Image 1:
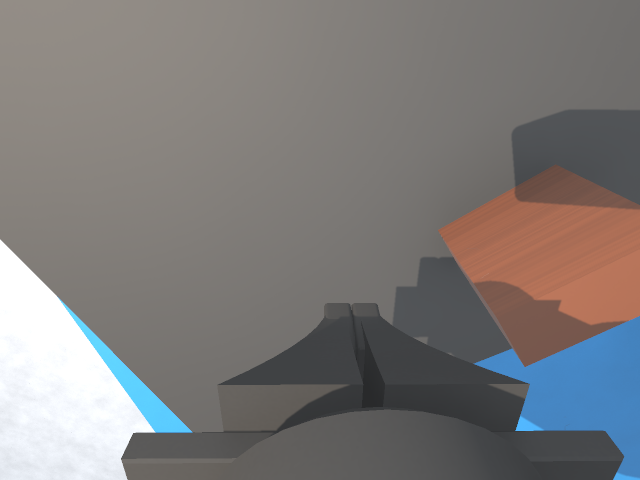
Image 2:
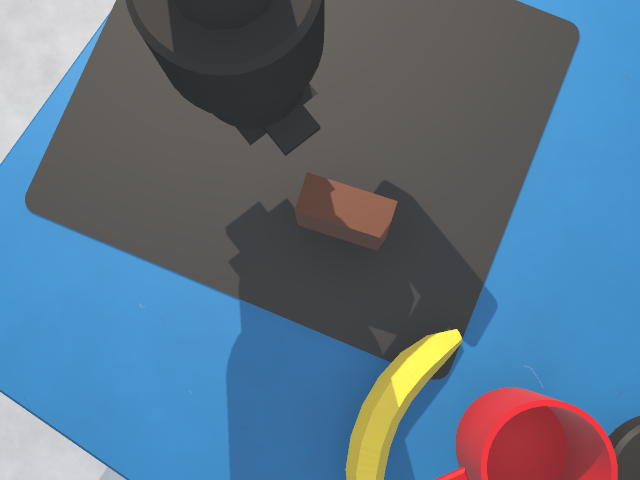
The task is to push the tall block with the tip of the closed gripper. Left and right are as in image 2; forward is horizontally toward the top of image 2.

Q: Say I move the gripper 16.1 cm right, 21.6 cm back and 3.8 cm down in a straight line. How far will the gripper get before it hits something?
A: About 6.3 cm
